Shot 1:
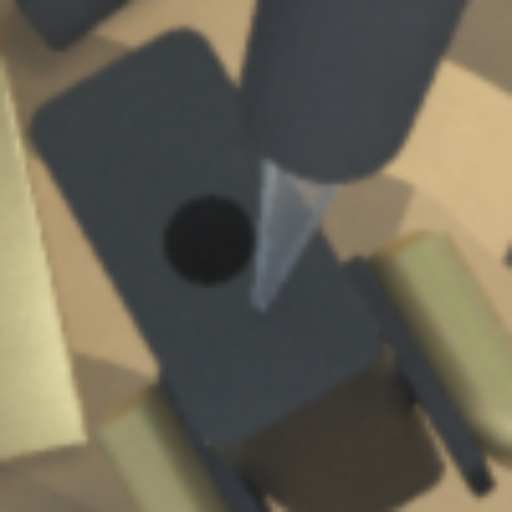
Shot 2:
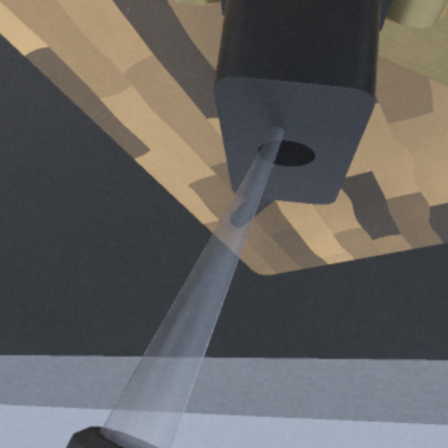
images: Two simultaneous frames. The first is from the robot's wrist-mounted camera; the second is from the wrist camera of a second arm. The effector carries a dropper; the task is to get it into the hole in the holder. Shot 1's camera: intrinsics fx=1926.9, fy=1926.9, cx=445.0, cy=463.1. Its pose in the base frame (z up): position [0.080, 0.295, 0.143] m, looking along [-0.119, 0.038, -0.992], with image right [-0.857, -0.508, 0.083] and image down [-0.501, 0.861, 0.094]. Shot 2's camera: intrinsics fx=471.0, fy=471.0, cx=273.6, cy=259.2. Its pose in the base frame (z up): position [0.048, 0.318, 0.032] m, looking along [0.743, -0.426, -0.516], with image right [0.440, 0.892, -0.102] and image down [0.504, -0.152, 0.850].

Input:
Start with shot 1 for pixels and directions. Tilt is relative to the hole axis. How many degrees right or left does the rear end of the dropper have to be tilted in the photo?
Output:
16.0° left.

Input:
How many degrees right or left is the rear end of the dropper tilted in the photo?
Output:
16.0° right.

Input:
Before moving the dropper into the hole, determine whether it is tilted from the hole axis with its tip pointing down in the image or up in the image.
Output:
Down

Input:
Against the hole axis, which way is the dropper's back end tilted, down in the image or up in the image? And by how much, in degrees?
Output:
4.5° up

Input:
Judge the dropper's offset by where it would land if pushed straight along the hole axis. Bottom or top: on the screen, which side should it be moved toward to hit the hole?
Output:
top

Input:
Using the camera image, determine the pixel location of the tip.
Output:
(261, 301)

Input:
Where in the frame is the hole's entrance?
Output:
(209, 240)

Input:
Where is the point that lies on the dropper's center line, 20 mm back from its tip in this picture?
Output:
(292, 206)

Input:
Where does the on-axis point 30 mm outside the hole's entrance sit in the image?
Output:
(113, 106)

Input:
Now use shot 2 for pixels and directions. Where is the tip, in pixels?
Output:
(278, 129)

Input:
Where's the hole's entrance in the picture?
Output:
(286, 154)

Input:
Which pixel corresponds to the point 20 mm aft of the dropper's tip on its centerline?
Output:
(206, 287)

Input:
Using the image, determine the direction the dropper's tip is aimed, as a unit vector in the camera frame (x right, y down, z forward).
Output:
[0.37, -0.88, 0.29]

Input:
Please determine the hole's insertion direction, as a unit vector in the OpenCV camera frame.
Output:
[0.10, -0.97, 0.23]

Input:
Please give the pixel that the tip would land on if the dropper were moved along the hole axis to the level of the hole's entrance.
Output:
(279, 127)

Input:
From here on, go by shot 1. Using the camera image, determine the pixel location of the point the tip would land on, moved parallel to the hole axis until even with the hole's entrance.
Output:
(262, 302)
